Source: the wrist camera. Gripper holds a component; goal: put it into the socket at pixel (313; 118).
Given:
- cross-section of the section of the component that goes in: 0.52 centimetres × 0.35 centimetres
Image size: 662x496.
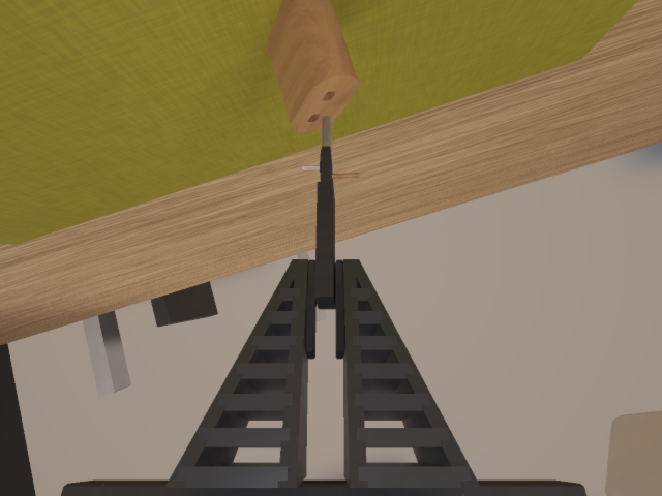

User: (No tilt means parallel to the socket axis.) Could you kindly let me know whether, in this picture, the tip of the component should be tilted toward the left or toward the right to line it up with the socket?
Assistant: The tip should be tilted toward the left.
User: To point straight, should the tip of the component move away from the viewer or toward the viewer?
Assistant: toward
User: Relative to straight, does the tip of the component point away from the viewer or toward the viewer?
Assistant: away
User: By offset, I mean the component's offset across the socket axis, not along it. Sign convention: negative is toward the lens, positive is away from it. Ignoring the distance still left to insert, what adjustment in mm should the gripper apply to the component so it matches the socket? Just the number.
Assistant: 2
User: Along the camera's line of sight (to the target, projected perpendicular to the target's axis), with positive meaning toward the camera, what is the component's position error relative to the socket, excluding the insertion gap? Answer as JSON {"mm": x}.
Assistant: {"mm": 2}
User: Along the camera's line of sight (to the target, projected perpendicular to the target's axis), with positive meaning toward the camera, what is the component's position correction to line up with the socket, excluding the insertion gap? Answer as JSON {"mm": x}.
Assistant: {"mm": -2}
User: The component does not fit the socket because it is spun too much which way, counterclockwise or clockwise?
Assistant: counterclockwise
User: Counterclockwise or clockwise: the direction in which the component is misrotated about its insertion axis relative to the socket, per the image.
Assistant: counterclockwise
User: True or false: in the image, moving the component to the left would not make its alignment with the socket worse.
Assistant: True
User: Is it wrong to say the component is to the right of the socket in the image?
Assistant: No
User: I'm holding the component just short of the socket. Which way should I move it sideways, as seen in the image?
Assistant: Left.
